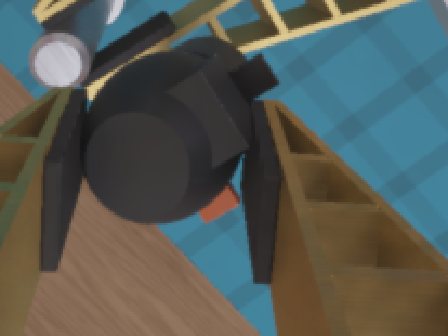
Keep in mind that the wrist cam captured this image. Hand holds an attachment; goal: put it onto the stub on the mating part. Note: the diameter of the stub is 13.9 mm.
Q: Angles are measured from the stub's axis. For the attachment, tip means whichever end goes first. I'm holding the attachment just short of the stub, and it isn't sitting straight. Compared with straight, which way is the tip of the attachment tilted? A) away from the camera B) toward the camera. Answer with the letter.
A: A
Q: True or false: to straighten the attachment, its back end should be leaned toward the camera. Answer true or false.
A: false
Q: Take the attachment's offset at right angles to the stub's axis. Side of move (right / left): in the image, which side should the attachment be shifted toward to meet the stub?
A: Left
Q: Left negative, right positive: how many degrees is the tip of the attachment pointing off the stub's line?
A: 15°
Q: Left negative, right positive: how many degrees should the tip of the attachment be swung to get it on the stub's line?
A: -15°
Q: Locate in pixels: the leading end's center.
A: (207, 84)
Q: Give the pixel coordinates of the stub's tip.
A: (58, 64)
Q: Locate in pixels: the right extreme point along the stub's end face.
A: (81, 69)
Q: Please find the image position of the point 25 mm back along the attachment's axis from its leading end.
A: (180, 116)
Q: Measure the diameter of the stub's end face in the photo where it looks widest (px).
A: 47
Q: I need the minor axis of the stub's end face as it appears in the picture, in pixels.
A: 44
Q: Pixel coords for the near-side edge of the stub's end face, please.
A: (62, 42)
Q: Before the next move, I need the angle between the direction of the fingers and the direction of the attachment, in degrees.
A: 16
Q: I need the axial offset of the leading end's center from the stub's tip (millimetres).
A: 4.0
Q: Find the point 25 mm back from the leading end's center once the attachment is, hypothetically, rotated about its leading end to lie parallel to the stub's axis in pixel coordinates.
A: (211, 136)
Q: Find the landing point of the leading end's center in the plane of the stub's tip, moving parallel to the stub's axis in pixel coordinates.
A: (207, 77)
